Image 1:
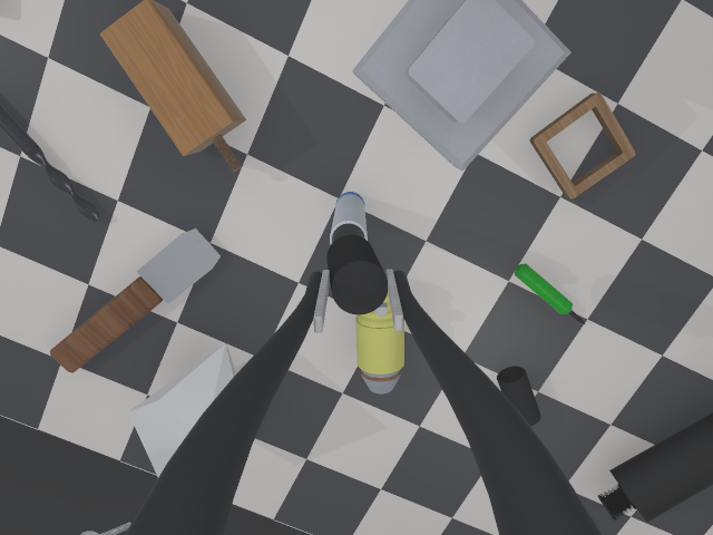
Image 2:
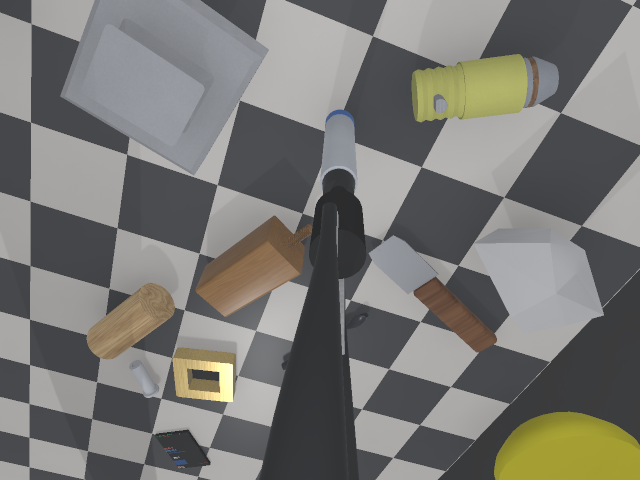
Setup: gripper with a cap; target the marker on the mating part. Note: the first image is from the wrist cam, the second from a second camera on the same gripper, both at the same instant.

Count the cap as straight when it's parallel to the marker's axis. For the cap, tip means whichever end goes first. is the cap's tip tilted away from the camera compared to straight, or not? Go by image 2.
yes
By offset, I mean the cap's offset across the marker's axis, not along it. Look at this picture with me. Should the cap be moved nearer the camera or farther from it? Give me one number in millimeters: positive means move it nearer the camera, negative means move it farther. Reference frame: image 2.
-1.1 mm
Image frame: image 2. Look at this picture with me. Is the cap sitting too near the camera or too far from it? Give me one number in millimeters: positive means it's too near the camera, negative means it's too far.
+1.1 mm
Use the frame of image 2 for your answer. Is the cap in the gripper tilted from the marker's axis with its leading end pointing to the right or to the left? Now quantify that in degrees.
0°
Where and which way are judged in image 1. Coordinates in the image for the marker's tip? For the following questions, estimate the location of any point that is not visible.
(348, 249)
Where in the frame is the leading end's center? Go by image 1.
(350, 257)
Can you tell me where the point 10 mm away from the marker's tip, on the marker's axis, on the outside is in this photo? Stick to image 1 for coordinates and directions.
(347, 257)
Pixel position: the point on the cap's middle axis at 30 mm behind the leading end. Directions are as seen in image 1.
(360, 288)
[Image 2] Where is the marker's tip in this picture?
(338, 200)
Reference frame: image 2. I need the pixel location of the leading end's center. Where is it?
(338, 211)
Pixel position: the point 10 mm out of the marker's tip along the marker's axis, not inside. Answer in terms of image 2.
(338, 214)
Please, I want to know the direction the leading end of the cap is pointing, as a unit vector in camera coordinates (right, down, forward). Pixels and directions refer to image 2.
[0.05, -0.46, 0.89]
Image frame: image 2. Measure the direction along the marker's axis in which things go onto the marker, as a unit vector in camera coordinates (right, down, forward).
[0.04, -0.55, 0.84]
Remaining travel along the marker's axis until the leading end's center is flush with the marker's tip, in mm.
9.8 mm
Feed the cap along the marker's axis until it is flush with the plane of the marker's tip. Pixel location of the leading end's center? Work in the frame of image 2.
(338, 198)
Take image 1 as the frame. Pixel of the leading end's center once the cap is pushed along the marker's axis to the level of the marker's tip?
(350, 250)
